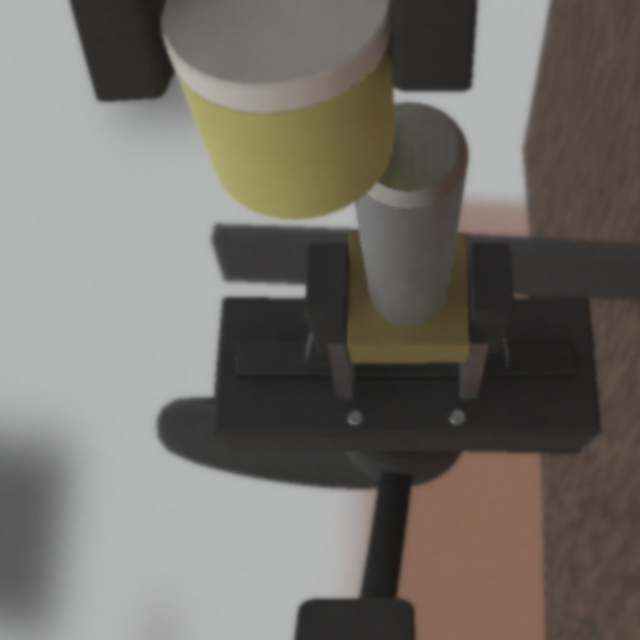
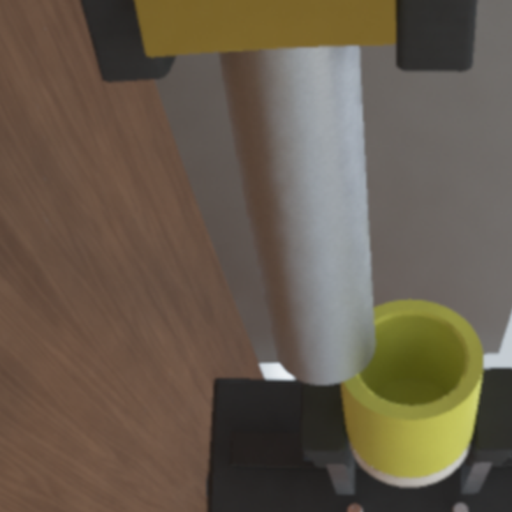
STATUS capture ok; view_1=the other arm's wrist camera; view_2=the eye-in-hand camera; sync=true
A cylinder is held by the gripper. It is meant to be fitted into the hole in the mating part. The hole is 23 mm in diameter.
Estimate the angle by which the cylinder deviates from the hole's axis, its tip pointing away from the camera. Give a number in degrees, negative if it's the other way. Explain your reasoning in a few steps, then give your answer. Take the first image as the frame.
Tip at [408, 147]
50 mm back along its center line: [408, 254]
If it were straight, that would be at [405, 272]
The difference has a component of 17.5 px away from the camera
At about 3.99 px/mm, that's 17.5 / 3.99 = 4.4 mm
Its back end leans asin(4.4 / 50) = 5° that way, so its tip points toward the camera
=> -5

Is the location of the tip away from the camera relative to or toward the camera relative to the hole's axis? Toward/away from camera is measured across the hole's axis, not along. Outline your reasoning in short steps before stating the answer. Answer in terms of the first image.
The first image: tip at [408, 147], hole at [301, 139]
The second image: tip at [326, 351], hole at [411, 356]
Let g be the gap along the axis, d the offset away from the first image's camera, and s the offset to the right in the first image
s ≈ 17.4 mm
In the first image it looks 4.7 mm out along the axis: 0.58 g - 0.81 d + 0.1 s = 4.7
In the second image it looks 0.7 mm out along the axis: 0.57 g + 0.82 d + 0.06 s = 0.7
Solving: g = 2.3 mm, d = -2.0 mm
=> toward

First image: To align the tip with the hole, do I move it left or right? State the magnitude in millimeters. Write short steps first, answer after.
Tip at [408, 147], hole at [301, 139]
Gap along the axis ≈ 2.3 mm
Pushed straight in, it lands at [408, 139]
Its miss has a component of 106.6 px right
Scale that way ≈ 6.12 px/mm
Offset = 106.6 / 6.12 = 17.4 mm
=> left, 17.4 mm
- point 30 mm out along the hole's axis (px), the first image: [318, 225]
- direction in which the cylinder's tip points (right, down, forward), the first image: [-0.01, -0.30, -0.95]
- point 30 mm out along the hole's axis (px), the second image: [412, 259]
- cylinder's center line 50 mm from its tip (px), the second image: [299, 146]
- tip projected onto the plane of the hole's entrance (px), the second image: [327, 357]
